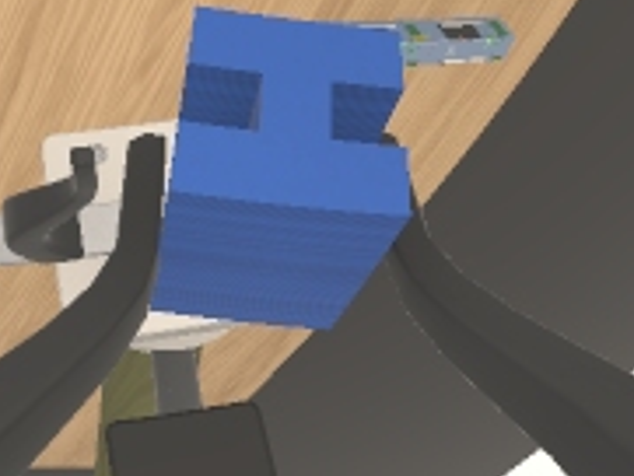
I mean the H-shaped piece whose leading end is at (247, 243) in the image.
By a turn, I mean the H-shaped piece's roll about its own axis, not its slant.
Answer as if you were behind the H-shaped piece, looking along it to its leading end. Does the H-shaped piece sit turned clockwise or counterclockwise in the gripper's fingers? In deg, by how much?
6 degrees clockwise
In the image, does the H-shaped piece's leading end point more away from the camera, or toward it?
Away
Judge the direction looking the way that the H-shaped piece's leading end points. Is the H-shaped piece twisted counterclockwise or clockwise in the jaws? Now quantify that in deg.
6 degrees clockwise
